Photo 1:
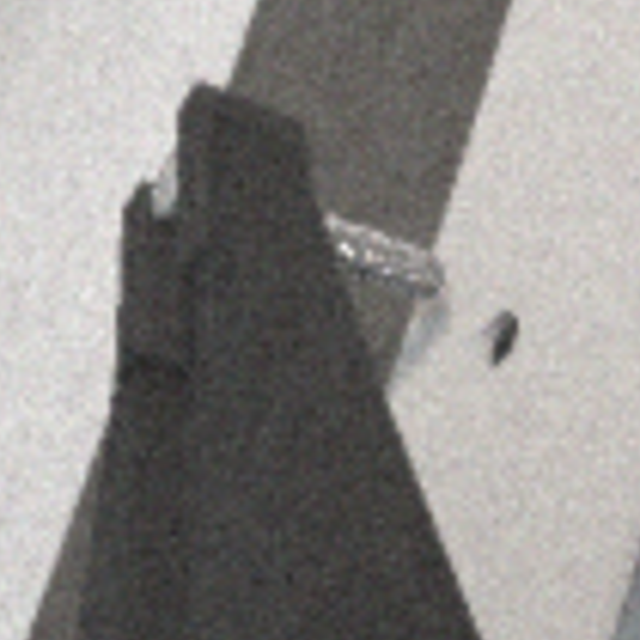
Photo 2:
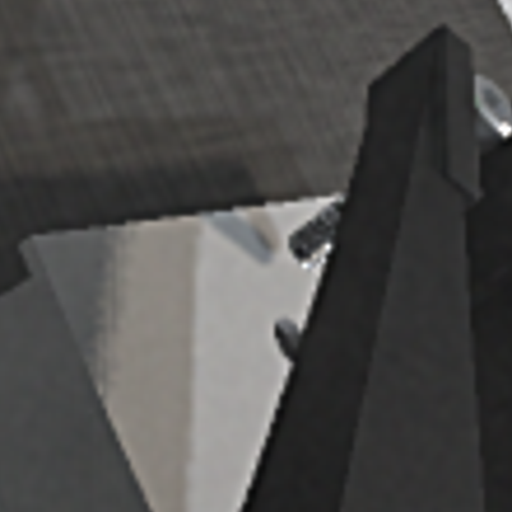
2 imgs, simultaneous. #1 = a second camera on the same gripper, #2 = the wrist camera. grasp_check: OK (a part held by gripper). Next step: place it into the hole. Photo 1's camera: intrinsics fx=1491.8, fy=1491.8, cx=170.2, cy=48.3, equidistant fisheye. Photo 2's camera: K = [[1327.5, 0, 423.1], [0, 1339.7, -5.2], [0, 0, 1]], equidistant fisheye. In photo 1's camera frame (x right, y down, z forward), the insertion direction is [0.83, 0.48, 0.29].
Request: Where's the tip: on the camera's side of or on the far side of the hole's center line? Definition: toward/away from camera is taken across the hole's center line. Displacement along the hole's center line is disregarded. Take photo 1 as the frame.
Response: Far side

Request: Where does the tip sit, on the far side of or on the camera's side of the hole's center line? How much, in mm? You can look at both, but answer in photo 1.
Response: Far side, 13 mm

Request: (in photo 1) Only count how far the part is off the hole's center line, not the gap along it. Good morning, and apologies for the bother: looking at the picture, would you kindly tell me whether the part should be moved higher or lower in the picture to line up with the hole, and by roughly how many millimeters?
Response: Lower, by 3 mm

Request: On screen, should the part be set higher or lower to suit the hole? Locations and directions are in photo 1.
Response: lower

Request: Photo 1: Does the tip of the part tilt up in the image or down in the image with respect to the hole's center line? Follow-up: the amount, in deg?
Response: Up, 7.5 degrees

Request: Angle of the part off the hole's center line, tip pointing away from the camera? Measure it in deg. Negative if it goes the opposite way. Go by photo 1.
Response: -4.9
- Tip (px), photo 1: [436, 281]
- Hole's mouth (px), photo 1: [496, 340]
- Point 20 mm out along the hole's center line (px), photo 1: [362, 267]
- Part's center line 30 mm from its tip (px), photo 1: [215, 197]
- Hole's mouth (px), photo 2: [291, 341]
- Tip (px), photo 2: [302, 252]
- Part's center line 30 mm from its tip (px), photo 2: [458, 129]
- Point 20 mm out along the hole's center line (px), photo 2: [412, 279]
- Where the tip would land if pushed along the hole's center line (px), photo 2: [282, 263]
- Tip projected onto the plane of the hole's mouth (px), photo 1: [459, 293]

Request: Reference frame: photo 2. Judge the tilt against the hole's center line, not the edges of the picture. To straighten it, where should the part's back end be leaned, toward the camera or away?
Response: It should be leaned away from the camera.

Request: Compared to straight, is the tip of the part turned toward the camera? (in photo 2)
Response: No
